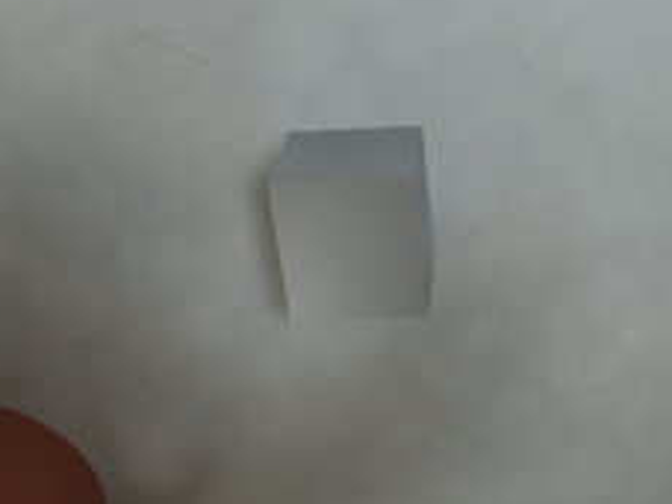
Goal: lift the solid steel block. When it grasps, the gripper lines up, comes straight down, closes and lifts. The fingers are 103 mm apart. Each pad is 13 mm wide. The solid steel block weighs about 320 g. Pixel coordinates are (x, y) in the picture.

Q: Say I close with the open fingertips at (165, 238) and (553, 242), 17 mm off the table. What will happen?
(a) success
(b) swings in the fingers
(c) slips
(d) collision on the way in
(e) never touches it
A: a
